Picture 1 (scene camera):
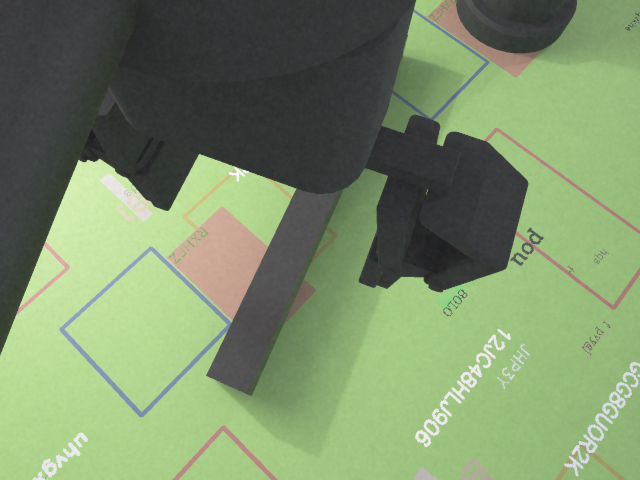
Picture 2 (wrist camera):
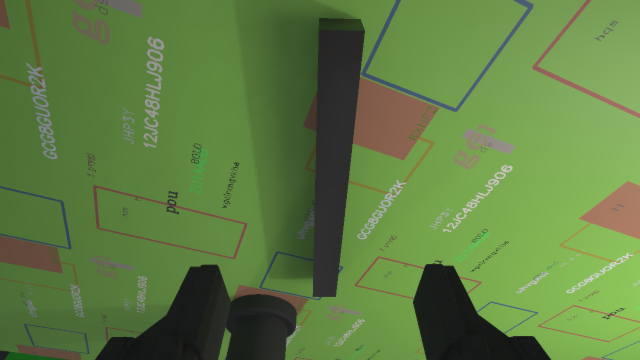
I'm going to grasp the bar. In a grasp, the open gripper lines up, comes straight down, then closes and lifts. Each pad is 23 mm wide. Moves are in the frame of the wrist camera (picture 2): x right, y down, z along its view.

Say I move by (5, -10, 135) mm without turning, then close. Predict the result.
The fingers miss it, and close on air.

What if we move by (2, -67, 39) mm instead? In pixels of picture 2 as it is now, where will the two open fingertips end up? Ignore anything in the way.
(252, 126) and (399, 125)

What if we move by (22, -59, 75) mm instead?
(296, 149) and (417, 149)
